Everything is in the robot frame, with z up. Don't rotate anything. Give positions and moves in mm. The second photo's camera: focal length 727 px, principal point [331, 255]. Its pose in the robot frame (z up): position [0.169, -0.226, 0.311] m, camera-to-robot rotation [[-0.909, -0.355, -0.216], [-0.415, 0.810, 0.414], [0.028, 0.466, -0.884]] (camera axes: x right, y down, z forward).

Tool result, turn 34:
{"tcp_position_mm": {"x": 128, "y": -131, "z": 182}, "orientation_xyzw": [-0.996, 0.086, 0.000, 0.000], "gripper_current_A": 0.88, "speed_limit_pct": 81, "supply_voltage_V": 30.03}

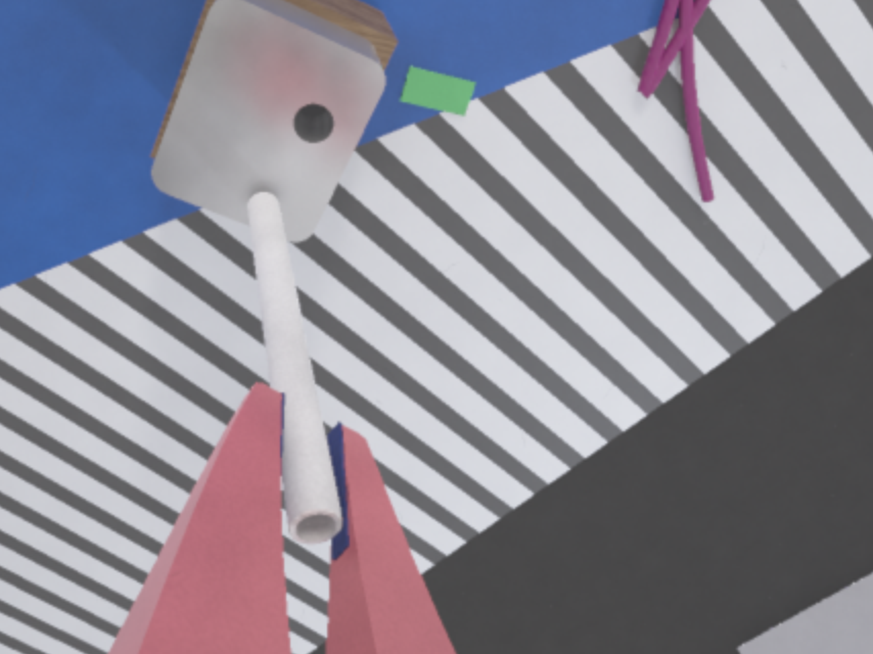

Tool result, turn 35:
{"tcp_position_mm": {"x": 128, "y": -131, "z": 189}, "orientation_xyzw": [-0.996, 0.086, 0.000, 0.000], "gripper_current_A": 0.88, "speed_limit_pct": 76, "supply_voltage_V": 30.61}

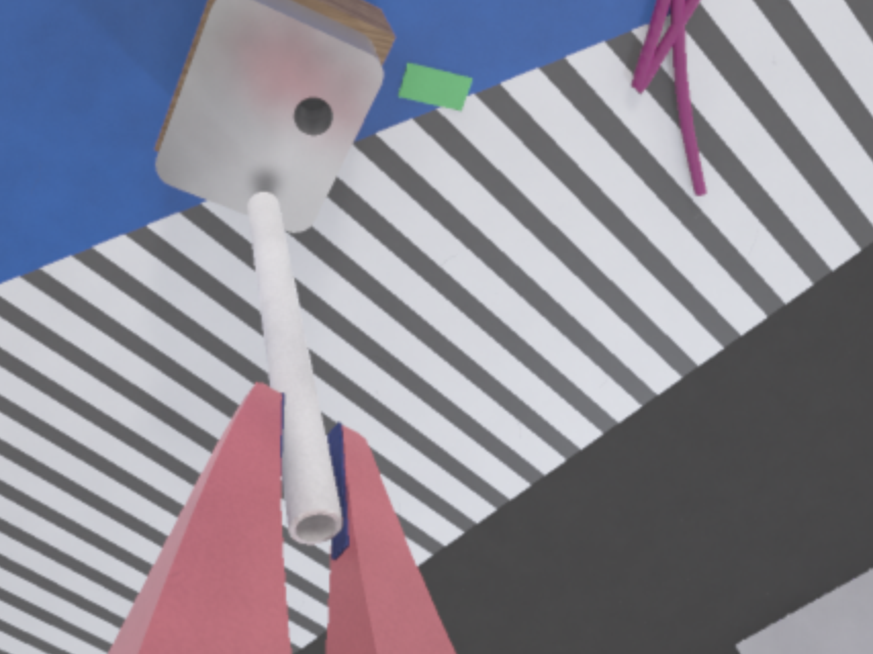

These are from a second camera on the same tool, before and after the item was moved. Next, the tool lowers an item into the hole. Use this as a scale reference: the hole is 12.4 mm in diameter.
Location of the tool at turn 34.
{"x": 128, "y": -131, "z": 182}
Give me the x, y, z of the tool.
{"x": 128, "y": -131, "z": 189}
